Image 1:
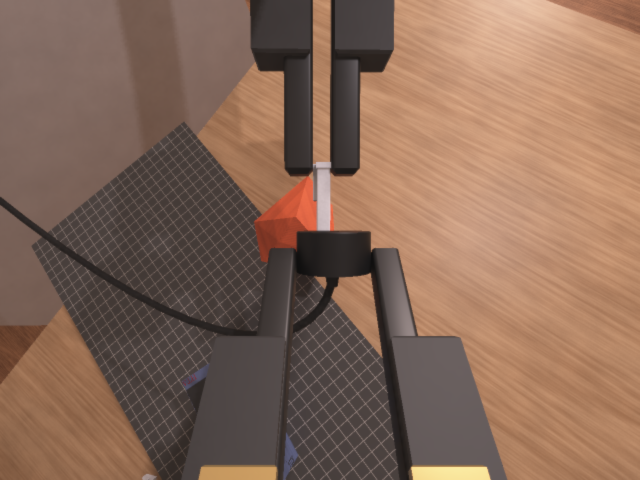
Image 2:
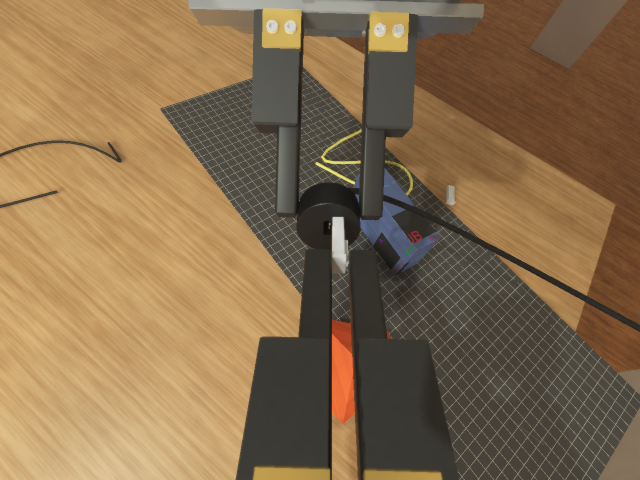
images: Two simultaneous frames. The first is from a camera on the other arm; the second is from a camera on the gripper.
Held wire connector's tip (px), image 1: (323, 231)
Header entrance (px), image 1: (332, 231)
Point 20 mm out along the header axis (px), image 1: (332, 180)
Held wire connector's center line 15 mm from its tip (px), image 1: (323, 192)
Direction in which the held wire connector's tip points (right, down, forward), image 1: [0.00, 1.00, 0.06]
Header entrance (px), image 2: (329, 228)
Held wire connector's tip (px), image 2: (337, 223)
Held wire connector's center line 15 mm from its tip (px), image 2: (338, 246)
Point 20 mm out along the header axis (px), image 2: (329, 260)
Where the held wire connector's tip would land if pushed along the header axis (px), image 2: (337, 223)
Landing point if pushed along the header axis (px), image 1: (323, 231)

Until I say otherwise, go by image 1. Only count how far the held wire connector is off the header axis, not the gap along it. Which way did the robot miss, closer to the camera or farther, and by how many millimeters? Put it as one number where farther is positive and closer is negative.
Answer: -3.3 mm

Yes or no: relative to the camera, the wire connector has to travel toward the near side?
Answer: No

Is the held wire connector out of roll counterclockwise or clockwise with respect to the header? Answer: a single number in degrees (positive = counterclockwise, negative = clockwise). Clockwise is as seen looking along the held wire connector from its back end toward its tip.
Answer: 1

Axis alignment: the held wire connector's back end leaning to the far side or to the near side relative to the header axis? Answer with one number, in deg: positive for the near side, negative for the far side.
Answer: 0

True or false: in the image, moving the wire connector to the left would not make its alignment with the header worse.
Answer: False

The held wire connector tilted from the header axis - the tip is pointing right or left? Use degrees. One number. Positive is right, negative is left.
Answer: 0

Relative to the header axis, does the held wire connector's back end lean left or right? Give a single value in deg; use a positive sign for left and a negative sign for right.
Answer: 0
